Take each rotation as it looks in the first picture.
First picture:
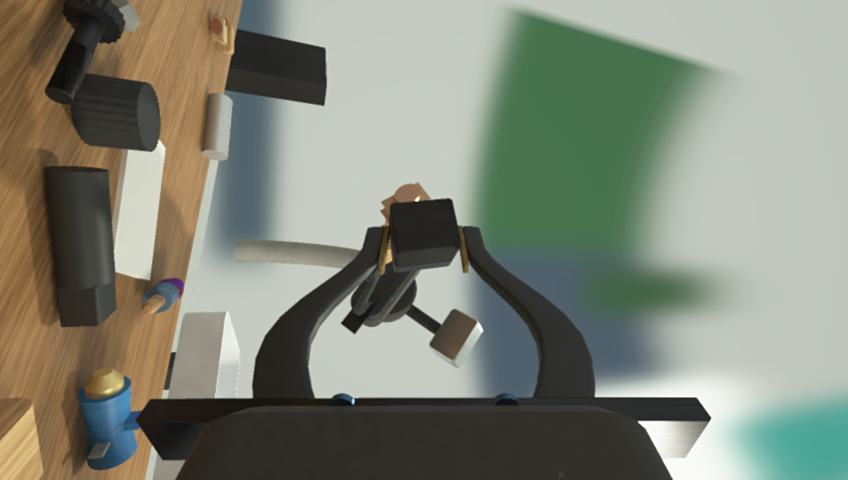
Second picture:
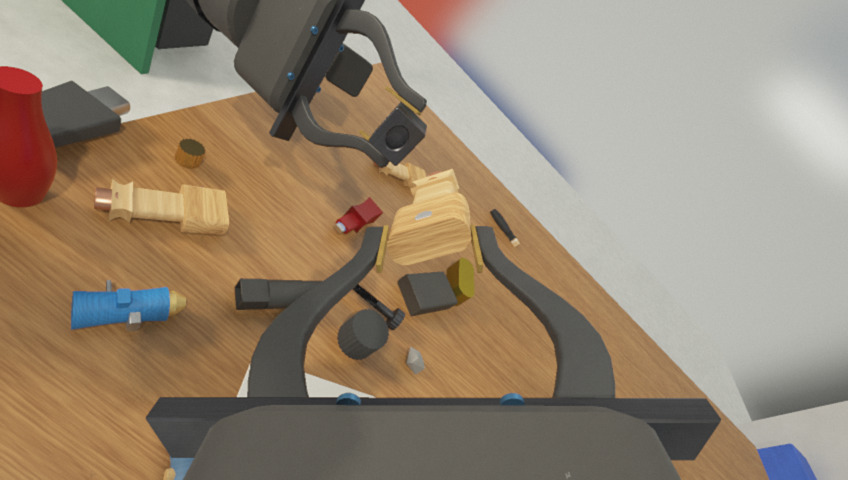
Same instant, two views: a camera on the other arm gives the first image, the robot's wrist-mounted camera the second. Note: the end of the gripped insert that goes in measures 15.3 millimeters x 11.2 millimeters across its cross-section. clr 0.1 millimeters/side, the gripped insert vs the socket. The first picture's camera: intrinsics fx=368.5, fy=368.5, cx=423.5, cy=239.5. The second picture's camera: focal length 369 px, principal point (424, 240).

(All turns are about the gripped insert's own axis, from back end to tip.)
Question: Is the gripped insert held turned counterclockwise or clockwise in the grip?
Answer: clockwise
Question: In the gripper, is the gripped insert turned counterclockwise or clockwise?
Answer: clockwise
